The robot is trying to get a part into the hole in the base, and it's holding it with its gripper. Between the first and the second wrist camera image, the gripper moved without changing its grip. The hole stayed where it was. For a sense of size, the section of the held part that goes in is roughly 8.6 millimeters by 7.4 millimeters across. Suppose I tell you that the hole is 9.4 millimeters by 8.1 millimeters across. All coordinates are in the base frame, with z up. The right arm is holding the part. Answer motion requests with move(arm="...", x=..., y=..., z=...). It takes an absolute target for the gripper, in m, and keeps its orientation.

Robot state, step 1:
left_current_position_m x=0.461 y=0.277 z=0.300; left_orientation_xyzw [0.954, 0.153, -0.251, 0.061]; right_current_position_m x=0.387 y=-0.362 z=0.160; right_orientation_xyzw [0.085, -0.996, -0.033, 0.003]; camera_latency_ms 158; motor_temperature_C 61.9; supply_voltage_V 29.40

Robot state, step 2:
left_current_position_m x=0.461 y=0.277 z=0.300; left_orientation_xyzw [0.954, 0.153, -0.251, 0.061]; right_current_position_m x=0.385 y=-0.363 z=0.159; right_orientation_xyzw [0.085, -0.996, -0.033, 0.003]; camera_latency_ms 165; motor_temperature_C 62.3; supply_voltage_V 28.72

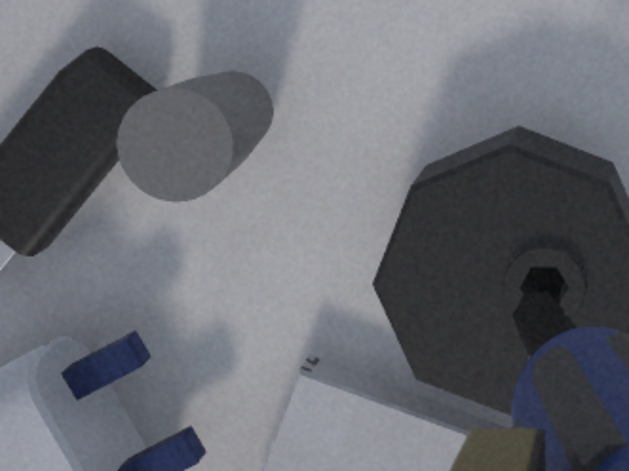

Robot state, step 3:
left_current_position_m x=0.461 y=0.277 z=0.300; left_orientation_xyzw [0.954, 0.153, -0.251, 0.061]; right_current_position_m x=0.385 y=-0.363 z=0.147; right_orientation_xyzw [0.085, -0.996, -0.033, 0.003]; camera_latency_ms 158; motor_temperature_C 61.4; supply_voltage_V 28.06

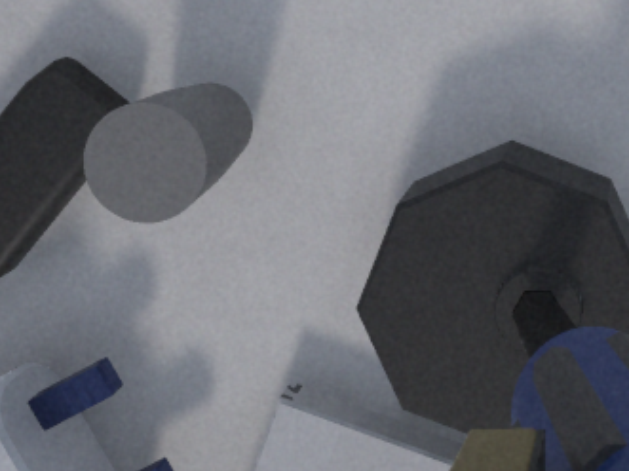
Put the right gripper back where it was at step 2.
move(arm="right", x=0.385, y=-0.363, z=0.159)

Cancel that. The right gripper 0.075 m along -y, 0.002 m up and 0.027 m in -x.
move(arm="right", x=0.358, y=-0.438, z=0.149)
